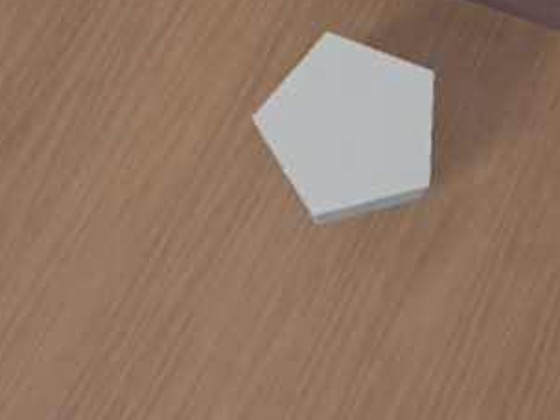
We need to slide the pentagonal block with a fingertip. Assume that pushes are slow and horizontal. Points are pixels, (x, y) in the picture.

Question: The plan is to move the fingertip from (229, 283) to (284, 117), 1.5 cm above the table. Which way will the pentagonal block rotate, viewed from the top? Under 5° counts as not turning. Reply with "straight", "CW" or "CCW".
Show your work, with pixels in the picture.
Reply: In the picture, it goes mostly up.
The center of mass is at (350, 133).
The push's line passes left of the center of mass.
Pushing up, left of the center of mass, turns it clockwise.
Answer: CW
